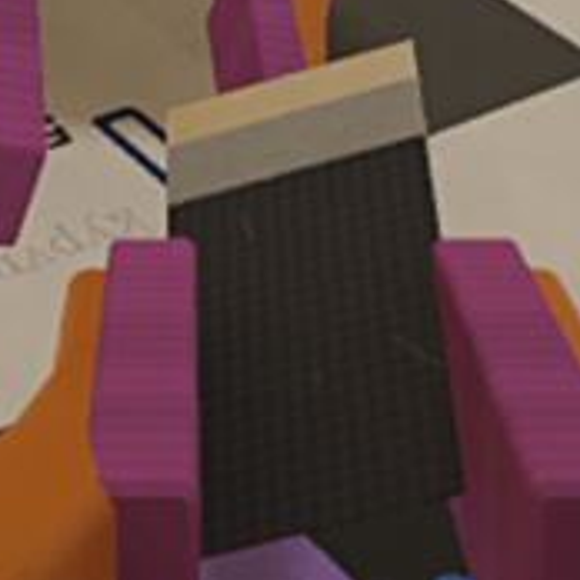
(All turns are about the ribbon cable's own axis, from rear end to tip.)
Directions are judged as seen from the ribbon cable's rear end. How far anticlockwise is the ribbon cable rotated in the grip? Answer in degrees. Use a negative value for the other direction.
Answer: 20
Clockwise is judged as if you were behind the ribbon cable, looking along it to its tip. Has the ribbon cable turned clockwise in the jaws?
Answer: No
